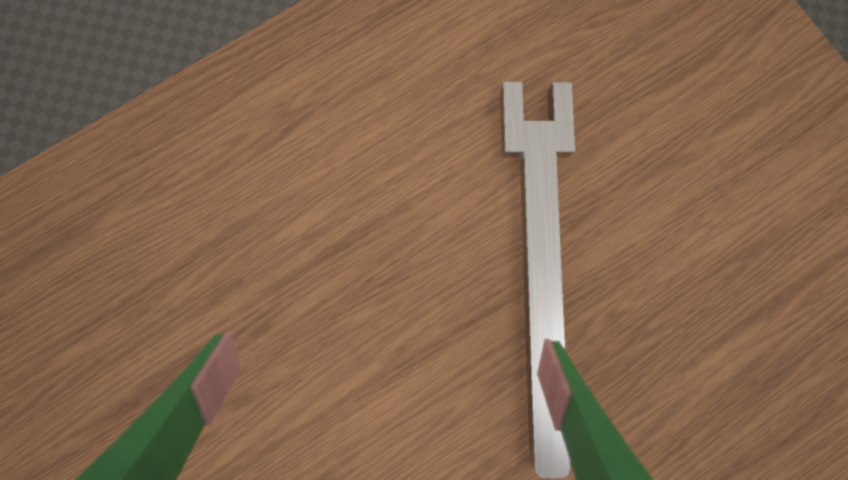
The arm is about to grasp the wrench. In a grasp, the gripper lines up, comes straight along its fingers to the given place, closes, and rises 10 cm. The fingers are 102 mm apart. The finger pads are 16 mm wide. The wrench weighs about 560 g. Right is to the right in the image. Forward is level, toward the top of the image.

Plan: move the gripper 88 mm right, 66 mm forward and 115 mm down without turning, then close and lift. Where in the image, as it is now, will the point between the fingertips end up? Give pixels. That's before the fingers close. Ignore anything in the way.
(539, 218)

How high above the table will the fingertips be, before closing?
10 mm

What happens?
It's held firmly, and lifts cleanly.
